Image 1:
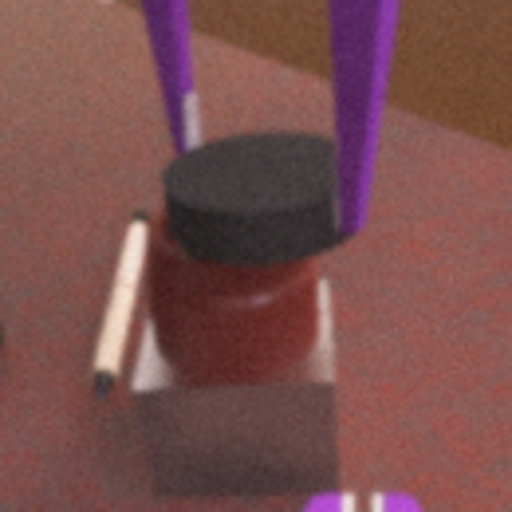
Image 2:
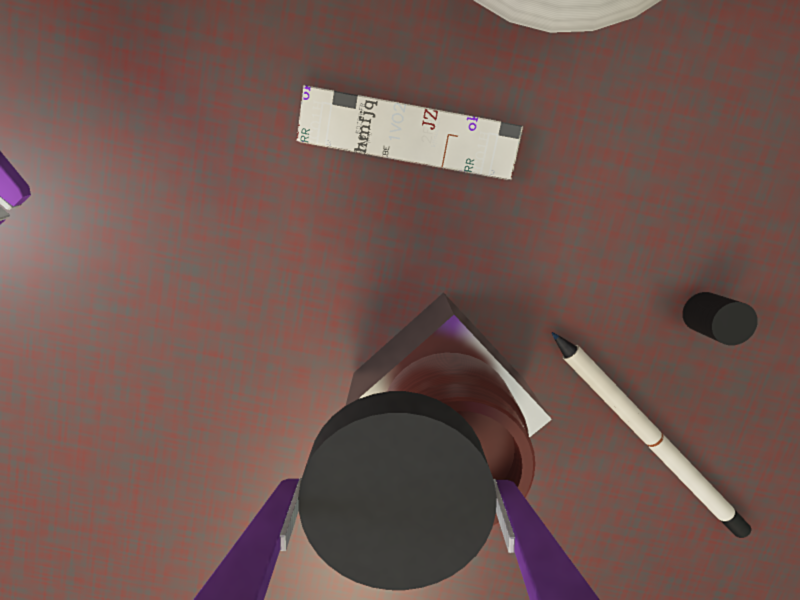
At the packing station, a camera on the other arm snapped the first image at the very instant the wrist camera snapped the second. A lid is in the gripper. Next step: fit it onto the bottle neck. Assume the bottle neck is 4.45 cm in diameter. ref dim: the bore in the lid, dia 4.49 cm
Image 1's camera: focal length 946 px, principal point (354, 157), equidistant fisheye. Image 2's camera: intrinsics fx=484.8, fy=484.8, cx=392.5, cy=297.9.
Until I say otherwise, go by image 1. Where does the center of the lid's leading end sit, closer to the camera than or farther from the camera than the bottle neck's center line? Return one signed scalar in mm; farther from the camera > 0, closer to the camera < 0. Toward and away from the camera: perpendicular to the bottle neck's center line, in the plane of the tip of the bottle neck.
-15.4
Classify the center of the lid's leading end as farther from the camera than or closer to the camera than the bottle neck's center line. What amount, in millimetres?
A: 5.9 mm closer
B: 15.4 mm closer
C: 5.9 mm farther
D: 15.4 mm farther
B
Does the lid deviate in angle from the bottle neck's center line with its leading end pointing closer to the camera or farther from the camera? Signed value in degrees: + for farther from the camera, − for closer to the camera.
0.0
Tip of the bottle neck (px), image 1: (226, 220)
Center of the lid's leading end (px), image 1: (266, 218)
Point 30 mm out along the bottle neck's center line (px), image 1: (217, 115)
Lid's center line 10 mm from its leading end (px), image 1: (263, 181)
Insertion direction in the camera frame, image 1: [0.03, 0.92, 0.38]
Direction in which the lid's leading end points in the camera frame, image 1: [0.04, 0.92, 0.39]
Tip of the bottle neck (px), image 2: (459, 469)
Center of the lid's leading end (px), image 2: (397, 474)
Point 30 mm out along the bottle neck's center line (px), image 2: (476, 540)
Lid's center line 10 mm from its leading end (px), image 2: (397, 496)
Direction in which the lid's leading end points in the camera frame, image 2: [0.00, -0.20, 0.98]
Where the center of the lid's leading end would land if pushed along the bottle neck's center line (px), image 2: (397, 460)
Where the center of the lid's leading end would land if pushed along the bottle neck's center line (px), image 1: (268, 244)
